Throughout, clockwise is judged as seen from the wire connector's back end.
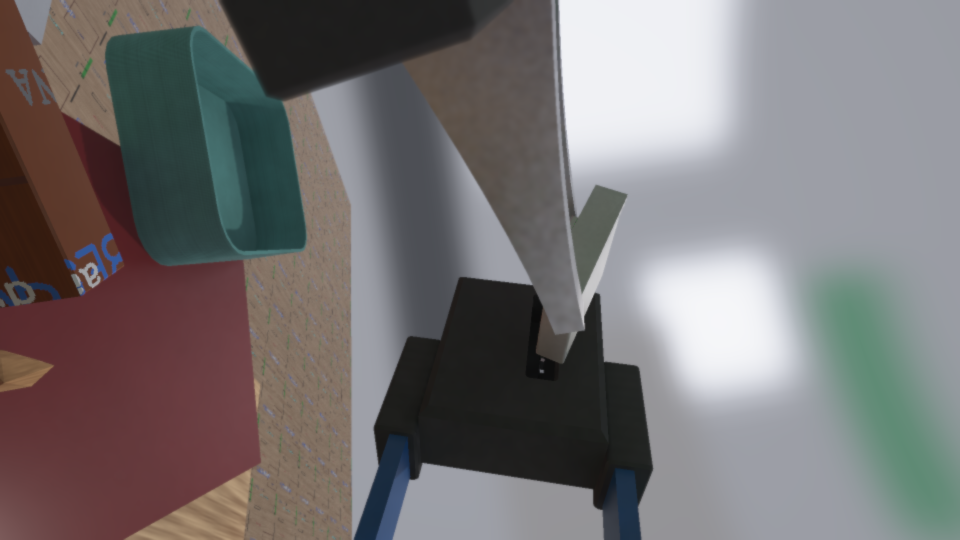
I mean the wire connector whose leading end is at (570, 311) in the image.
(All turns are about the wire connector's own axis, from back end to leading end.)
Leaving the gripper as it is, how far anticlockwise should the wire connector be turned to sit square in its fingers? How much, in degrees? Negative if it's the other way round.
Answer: 18

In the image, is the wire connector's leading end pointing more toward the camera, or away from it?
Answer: away

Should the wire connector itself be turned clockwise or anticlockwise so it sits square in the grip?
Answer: anticlockwise
